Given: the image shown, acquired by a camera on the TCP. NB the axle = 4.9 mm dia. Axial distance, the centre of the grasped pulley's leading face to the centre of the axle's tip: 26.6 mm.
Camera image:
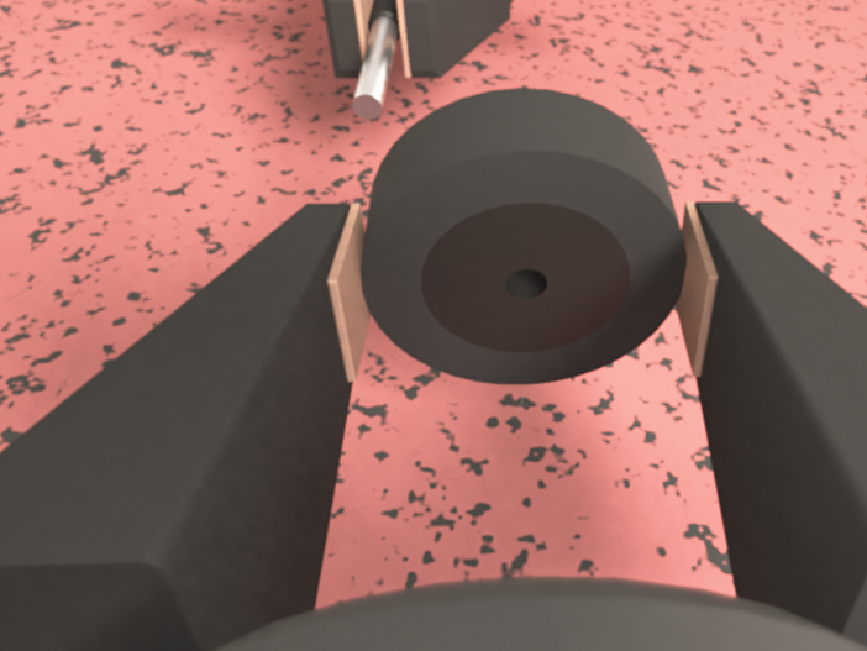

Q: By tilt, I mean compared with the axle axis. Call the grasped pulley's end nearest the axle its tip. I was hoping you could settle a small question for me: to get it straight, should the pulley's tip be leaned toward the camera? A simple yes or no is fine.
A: Yes

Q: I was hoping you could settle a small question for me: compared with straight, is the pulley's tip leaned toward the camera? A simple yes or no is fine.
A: No

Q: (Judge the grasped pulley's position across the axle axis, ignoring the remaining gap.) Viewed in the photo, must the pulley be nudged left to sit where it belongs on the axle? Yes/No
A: Yes

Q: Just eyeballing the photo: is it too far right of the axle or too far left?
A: It's too far right.

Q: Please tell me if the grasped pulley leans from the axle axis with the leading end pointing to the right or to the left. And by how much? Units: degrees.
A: 2.3° left
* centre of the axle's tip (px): (367,107)
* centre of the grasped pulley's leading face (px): (521,215)
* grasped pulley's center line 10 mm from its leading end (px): (524,262)
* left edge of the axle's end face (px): (352,105)
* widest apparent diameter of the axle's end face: 31 px
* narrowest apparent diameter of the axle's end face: 24 px
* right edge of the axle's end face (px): (382,109)
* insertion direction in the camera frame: [-0.04, -0.72, 0.69]
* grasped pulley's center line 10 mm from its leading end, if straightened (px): (521,263)
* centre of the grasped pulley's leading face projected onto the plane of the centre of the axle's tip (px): (520,110)
